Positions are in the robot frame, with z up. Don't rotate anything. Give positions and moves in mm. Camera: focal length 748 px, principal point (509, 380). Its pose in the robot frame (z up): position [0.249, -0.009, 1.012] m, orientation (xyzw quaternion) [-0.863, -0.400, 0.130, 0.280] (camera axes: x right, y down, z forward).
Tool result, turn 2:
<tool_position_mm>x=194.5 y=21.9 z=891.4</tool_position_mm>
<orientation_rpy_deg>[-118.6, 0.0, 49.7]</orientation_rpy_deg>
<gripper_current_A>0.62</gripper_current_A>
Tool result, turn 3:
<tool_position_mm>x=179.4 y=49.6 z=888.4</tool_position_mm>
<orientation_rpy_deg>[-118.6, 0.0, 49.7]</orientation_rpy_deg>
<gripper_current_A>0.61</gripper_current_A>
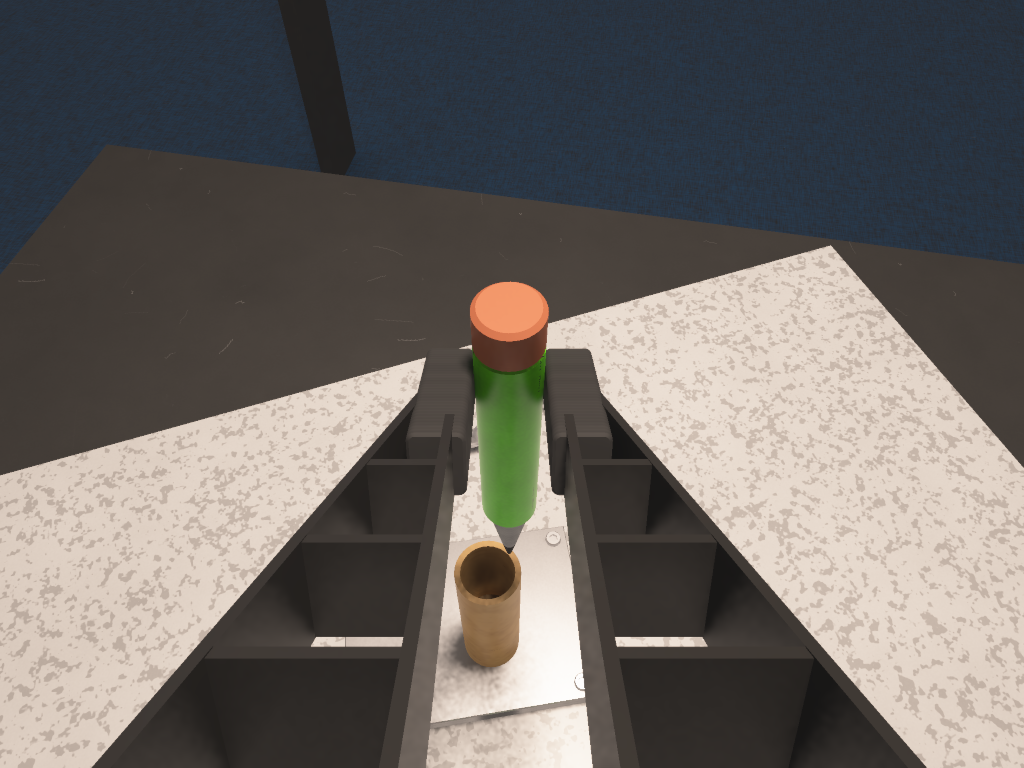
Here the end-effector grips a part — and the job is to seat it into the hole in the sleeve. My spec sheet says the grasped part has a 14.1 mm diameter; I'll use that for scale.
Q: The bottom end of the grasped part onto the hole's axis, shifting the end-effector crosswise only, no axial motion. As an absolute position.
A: x=176.3 y=43.6 z=888.4

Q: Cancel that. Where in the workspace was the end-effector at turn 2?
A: x=194.5 y=21.9 z=891.4

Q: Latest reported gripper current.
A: 0.61 A
